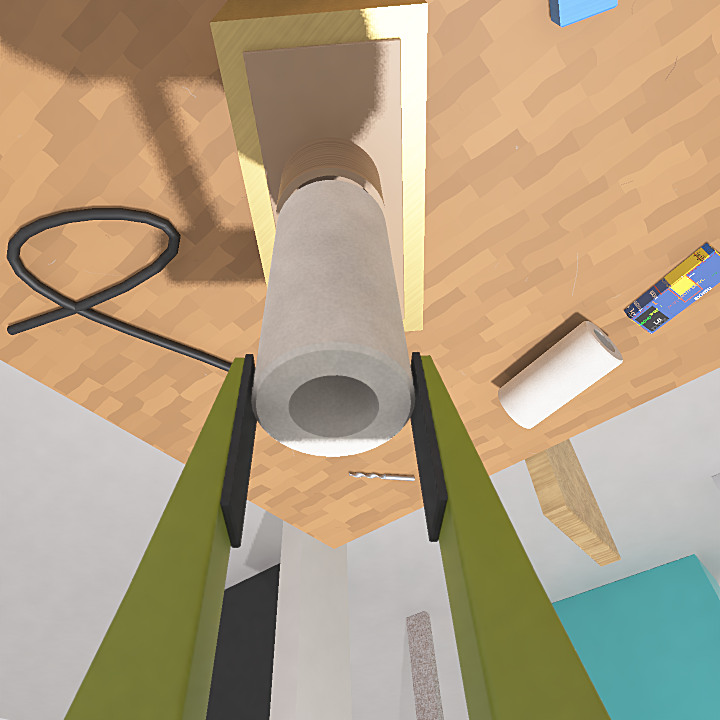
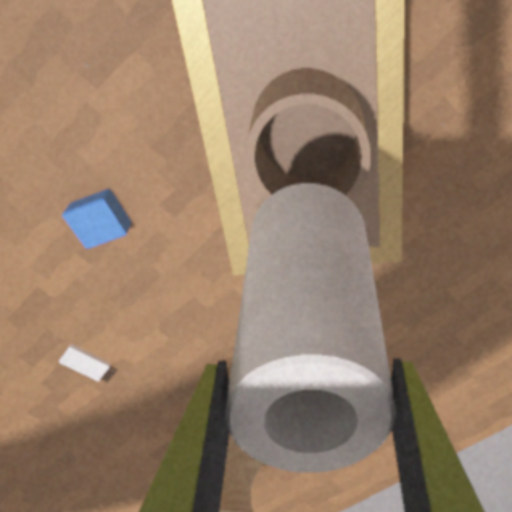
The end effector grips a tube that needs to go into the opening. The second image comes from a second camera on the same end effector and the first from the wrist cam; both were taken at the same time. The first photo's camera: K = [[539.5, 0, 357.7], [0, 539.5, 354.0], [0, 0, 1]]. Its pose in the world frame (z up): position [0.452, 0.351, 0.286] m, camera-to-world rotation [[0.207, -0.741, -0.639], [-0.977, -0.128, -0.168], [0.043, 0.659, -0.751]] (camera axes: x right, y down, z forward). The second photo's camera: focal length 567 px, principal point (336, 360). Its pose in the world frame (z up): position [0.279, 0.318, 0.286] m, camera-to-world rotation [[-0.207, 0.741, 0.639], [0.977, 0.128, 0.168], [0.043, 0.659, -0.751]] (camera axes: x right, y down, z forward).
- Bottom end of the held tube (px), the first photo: (331, 232)
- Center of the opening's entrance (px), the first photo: (331, 221)
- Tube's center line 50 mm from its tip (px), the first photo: (332, 326)
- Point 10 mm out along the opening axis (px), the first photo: (331, 234)
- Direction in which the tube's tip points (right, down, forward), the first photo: [-0.04, -0.66, 0.75]
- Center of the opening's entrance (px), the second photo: (308, 160)
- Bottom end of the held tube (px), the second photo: (308, 238)
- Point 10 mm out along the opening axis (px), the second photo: (308, 172)
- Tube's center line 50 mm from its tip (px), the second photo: (310, 337)
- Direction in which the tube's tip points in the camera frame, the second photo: [-0.04, -0.66, 0.75]
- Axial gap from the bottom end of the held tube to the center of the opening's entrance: 32 mm
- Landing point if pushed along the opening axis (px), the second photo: (308, 194)
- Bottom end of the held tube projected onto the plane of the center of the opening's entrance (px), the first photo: (331, 191)
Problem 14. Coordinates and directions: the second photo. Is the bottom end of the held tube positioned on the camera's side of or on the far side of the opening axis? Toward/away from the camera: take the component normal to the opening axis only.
Far side
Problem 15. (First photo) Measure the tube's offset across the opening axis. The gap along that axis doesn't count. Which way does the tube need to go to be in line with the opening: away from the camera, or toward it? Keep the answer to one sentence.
It needs to go away from the camera.
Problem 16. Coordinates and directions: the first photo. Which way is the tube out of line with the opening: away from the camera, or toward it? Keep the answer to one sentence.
It is out of line toward the camera.
